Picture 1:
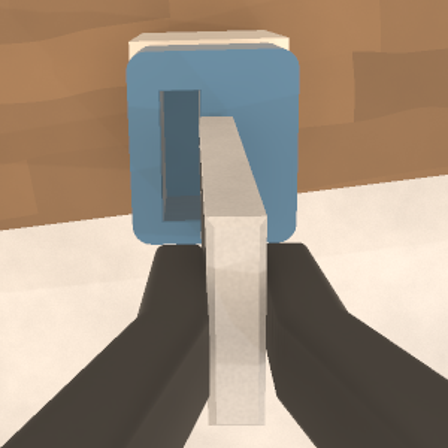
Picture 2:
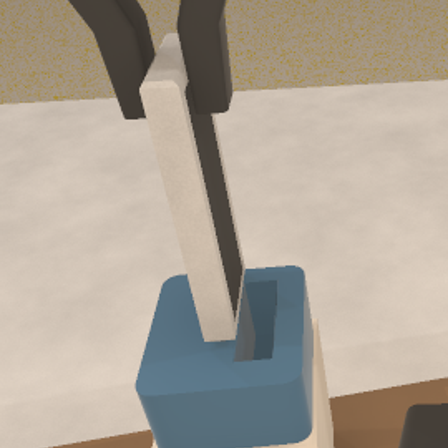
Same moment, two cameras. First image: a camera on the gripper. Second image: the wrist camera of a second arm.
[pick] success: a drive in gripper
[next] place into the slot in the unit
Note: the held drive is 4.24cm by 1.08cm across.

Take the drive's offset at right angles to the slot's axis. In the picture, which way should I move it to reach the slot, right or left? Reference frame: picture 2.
right
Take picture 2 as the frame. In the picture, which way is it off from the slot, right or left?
left
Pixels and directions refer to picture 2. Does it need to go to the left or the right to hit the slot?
right
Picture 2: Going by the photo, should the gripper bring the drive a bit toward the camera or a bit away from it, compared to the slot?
A bit toward the camera, 9 mm.
